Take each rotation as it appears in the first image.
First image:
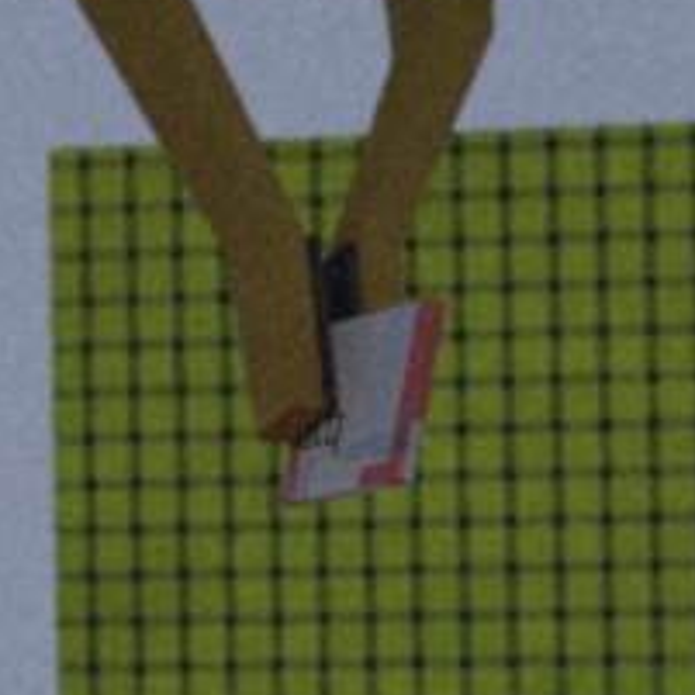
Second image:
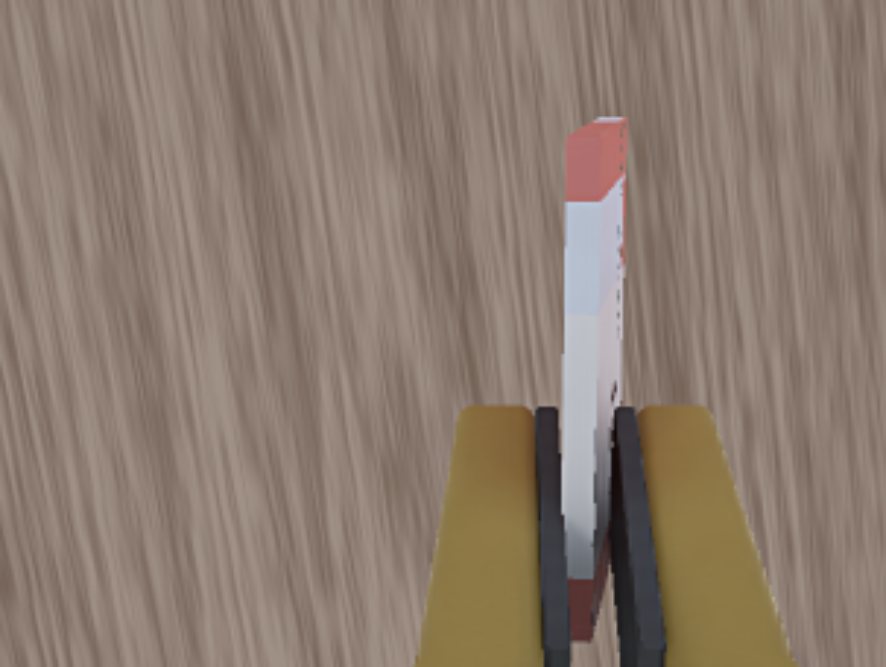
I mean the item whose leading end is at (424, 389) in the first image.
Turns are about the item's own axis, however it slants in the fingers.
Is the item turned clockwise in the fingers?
Yes
